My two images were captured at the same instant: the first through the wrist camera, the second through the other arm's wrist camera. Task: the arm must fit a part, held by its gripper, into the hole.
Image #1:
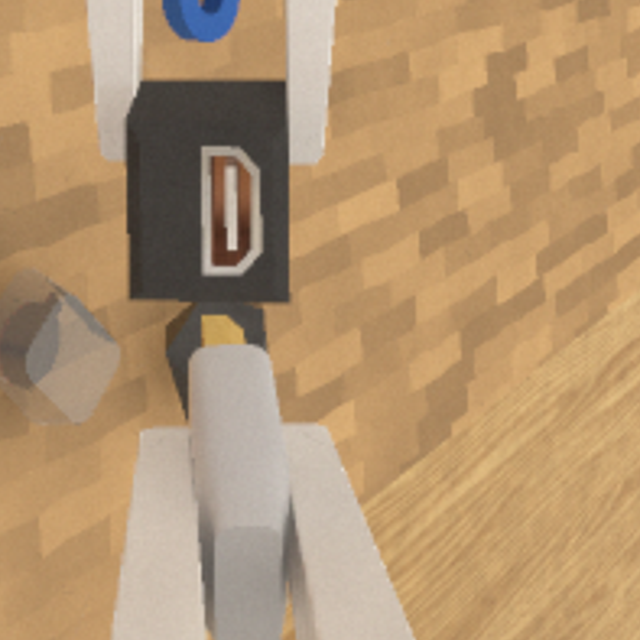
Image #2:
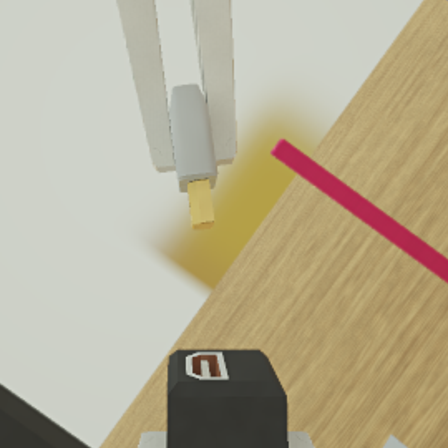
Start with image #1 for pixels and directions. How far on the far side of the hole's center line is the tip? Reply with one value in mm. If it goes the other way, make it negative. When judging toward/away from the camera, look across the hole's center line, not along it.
+8.0
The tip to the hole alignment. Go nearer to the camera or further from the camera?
Nearer
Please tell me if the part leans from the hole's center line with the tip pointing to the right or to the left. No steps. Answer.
Left
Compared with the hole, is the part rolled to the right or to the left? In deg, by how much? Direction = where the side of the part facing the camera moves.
1 deg right
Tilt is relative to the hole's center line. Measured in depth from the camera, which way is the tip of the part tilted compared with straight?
Toward the camera
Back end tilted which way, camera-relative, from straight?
Away from the camera.
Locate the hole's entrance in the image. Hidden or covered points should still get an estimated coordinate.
[231, 211]
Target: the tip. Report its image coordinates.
[222, 368]
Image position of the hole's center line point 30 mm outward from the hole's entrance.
[221, 313]
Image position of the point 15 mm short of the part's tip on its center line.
[234, 468]
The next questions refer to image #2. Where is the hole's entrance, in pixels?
[205, 365]
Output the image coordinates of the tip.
[203, 226]
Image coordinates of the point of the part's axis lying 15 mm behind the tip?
[193, 157]
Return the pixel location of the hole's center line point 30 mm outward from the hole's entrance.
[203, 211]
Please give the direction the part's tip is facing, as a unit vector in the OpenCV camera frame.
[0.12, 0.96, -0.24]
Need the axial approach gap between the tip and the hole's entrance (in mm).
26.3
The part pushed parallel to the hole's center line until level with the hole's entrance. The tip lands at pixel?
[204, 353]
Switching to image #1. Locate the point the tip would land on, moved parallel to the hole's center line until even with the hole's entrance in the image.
[230, 270]
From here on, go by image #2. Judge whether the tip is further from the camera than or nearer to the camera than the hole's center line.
Further
